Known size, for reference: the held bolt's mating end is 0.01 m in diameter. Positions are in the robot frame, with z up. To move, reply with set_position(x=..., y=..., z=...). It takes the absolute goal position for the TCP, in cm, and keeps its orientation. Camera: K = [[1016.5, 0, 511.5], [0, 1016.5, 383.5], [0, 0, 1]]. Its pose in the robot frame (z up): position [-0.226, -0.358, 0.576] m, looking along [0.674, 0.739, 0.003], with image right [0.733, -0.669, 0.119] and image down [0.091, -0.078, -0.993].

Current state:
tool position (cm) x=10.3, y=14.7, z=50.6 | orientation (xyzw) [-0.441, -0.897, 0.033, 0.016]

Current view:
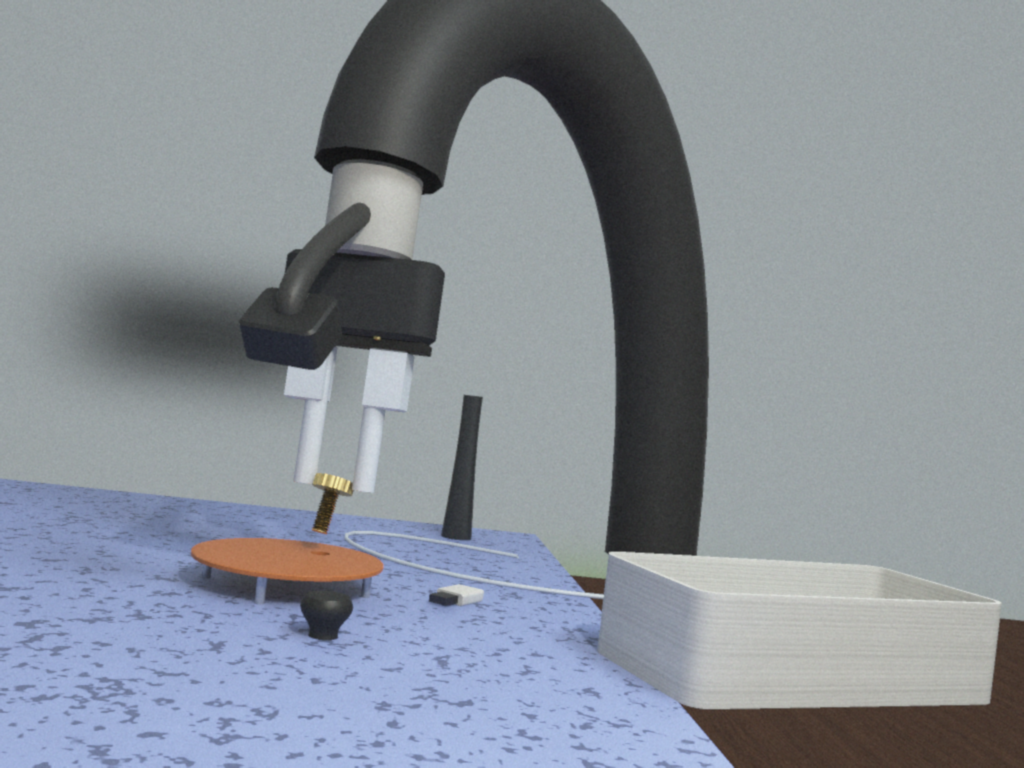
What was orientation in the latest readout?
[-0.441, -0.897, 0.033, 0.016]

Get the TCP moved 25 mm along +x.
set_position(x=12.8, y=14.7, z=50.6)
